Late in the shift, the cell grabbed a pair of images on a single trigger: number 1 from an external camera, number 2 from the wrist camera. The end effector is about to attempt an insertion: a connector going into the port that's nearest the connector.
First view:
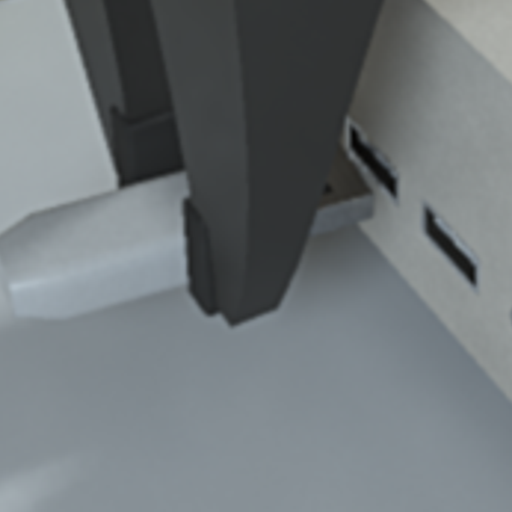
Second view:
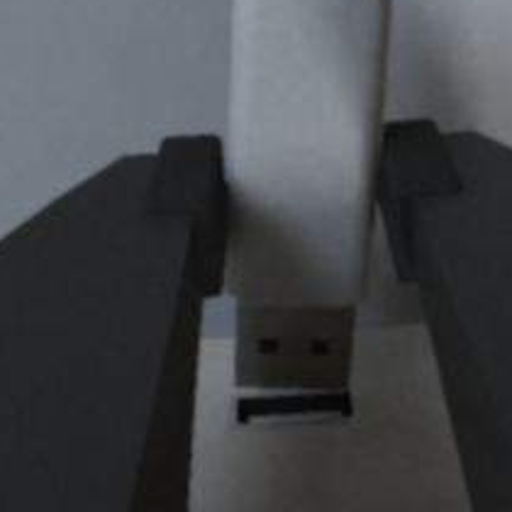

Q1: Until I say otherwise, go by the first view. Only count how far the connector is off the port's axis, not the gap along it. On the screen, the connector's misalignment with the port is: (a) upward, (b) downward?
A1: (b) downward

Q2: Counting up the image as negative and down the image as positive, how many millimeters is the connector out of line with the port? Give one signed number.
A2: +1.5 mm

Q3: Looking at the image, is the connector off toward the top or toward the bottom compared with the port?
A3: It's off toward the bottom of the image.

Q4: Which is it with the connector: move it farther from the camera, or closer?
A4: Move it closer to the camera, 1.3 mm.

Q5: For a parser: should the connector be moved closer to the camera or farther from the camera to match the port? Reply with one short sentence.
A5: It should be moved closer to the camera.

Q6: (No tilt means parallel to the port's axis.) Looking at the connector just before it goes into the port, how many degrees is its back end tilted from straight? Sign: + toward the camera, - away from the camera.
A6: -4.9°

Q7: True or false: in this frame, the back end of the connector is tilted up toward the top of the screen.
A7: True

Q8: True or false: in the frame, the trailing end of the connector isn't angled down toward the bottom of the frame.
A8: True
